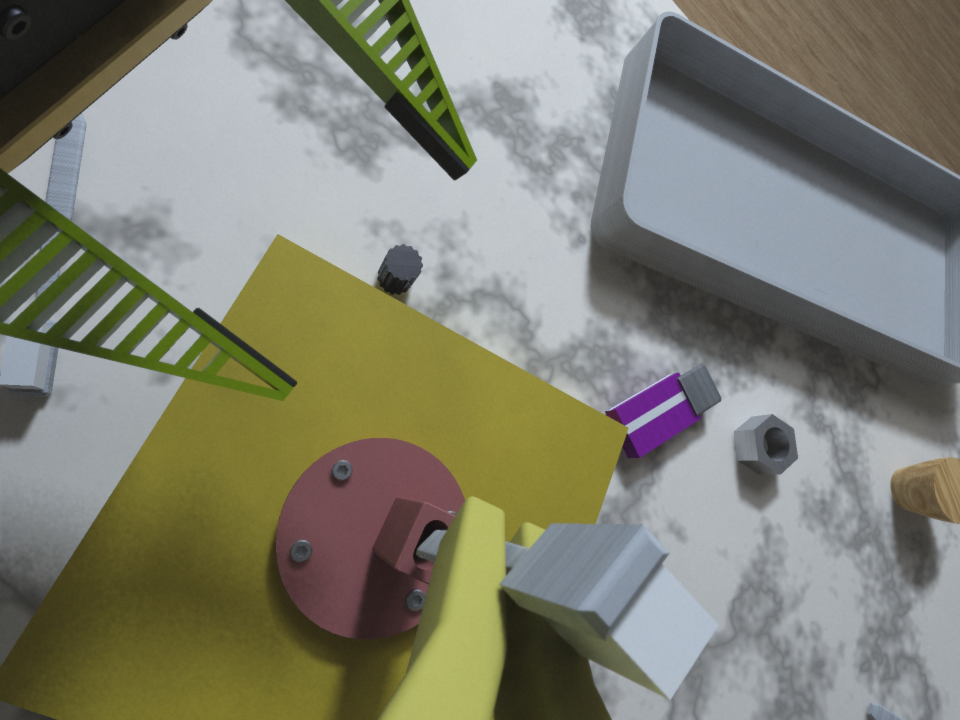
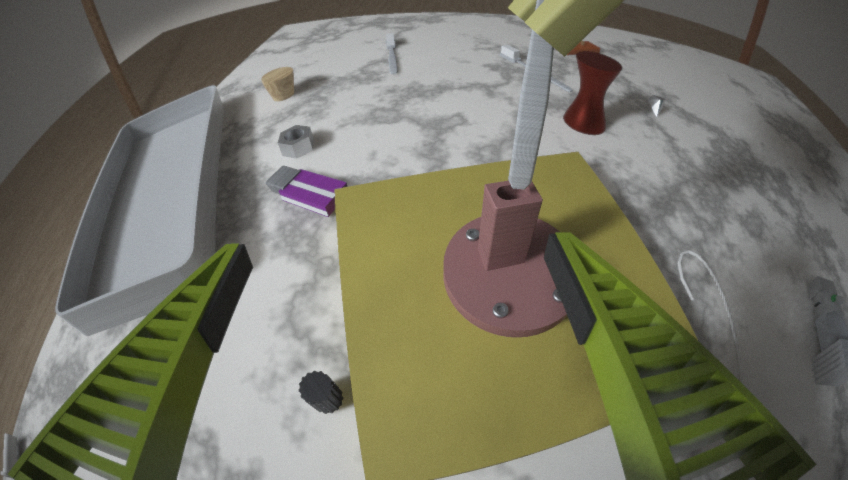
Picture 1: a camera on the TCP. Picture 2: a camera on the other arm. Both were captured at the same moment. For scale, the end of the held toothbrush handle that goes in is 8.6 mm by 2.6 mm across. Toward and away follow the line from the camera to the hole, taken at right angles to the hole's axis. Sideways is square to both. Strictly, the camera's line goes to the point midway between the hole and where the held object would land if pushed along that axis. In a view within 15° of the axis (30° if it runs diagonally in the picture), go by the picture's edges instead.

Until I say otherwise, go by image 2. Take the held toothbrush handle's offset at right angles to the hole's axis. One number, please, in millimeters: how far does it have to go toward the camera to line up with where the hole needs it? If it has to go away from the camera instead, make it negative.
-2 mm
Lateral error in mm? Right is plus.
2 mm
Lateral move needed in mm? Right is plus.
-2 mm
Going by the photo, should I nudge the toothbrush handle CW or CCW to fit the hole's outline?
Nudge it 21.9° CCW.
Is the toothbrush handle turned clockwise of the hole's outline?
Yes.
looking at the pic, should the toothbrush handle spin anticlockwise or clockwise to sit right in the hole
anticlockwise
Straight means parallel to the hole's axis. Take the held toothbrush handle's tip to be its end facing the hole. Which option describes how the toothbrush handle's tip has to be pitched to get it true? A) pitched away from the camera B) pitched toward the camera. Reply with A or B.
B
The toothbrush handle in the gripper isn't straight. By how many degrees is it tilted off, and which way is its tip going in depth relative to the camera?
5.8°, tip away from the camera
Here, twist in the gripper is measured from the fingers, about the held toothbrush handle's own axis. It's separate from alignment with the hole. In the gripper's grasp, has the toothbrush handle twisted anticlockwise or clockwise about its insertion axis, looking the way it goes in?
Clockwise
